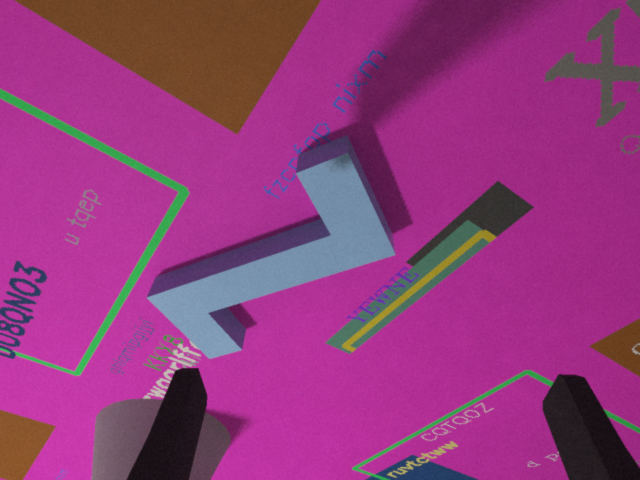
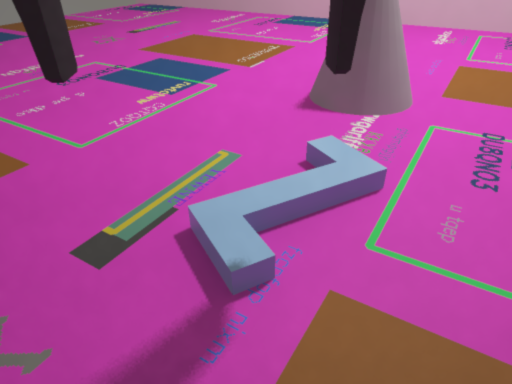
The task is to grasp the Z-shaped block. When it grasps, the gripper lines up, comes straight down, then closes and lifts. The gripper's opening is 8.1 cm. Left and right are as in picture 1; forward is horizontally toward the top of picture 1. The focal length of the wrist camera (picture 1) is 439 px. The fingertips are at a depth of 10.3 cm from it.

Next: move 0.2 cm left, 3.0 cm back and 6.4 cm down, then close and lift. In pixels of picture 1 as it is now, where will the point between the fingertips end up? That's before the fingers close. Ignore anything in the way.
(353, 281)

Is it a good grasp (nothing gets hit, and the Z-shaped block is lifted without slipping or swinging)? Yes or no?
No

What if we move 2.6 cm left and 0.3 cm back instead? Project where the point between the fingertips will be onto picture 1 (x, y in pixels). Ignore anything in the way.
(264, 389)

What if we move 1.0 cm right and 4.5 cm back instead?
(395, 469)
